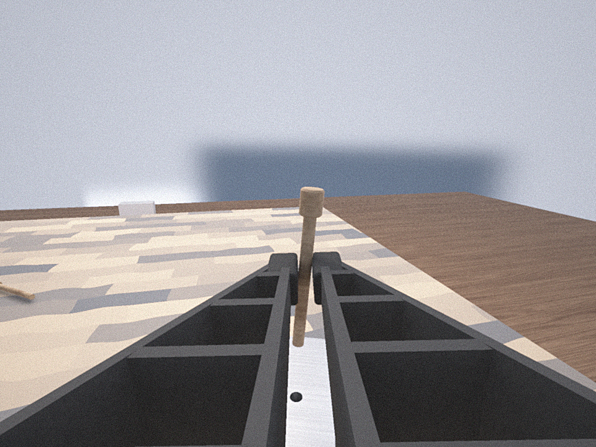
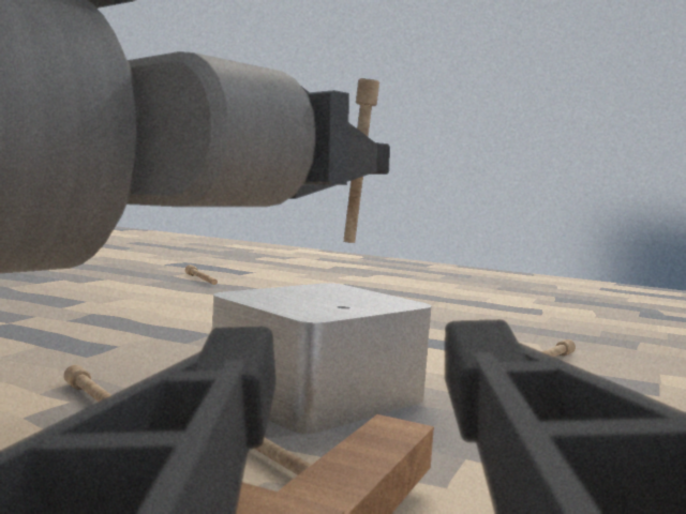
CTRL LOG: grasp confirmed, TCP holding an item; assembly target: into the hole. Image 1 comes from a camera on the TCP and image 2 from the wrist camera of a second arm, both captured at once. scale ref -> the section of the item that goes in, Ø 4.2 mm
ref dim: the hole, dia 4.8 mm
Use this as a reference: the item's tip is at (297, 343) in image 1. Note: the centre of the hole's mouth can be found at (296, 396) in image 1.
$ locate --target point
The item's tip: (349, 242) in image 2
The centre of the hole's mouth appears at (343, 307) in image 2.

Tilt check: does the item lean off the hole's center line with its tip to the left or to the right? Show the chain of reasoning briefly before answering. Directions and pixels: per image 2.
Tip at (349, 242)
50 mm back along its center line: (367, 93)
If it were straight, that would be at (359, 93)
The difference has a component of 8.1 px to the right
At about 3.01 px/mm, that's 8.1 / 3.01 = 2.7 mm
Its top leans asin(2.7 / 50) = 3° that way, so its tip points to the left
Answer: left
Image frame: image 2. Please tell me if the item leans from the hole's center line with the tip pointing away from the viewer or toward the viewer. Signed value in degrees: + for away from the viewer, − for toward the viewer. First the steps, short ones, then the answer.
If it were straight, the item would be seen about 84° from end-on
It's seen about 82° from end-on
Its top leans 84 - 82 = 2° toward the viewer, so its tip points away from the viewer
Answer: 2
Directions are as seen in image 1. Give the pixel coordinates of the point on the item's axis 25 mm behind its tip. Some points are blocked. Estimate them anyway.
(304, 278)
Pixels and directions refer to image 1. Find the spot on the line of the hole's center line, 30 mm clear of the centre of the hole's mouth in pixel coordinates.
(297, 326)
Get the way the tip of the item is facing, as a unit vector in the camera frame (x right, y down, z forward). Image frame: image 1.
[-0.08, 0.96, 0.27]
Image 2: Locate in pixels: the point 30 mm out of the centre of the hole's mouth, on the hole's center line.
(349, 221)
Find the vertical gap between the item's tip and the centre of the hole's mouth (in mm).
22.8 mm
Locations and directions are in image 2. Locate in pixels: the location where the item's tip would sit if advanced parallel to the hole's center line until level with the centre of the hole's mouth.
(344, 307)
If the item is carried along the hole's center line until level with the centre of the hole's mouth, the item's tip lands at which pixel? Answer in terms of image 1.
(296, 396)
